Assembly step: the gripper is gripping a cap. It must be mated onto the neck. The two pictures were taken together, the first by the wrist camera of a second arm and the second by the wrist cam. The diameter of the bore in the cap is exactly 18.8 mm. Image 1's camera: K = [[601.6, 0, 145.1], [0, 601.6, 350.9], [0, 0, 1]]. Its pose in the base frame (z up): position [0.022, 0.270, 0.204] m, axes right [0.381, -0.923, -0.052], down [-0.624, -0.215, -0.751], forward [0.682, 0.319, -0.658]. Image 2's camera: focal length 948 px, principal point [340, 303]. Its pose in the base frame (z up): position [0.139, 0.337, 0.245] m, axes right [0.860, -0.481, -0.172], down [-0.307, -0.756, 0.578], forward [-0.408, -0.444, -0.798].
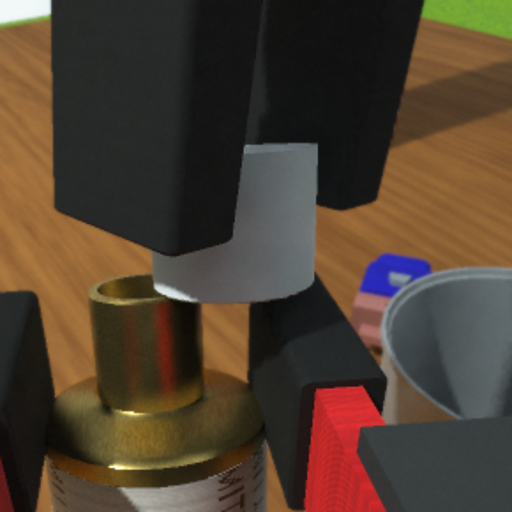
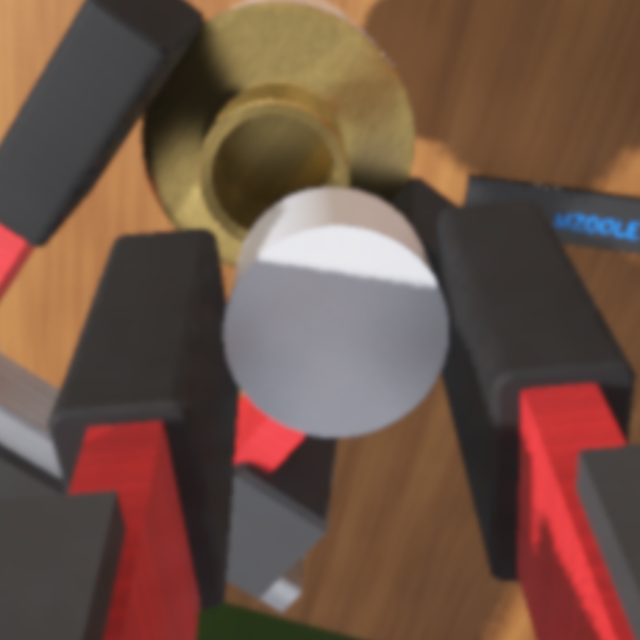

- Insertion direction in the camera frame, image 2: [-0.04, -0.33, 0.94]
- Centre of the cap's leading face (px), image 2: [331, 281]
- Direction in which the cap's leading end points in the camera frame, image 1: [0.07, 0.93, 0.35]
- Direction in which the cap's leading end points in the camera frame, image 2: [-0.04, -0.33, 0.94]
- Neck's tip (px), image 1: [143, 286]
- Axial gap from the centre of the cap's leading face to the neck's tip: 1 mm
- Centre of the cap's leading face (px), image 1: [232, 282]
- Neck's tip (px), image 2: [273, 176]
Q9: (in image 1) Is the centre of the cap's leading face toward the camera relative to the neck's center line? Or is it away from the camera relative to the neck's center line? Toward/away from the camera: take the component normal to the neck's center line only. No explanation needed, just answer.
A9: Toward
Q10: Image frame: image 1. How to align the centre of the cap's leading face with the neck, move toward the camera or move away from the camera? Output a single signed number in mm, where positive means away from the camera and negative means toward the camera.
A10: 5
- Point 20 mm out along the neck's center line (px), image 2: [267, 219]
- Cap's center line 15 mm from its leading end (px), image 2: [335, 325]
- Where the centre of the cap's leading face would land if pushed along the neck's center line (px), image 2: [331, 278]
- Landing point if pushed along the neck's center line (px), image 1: [232, 289]
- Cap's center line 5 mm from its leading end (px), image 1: [231, 247]
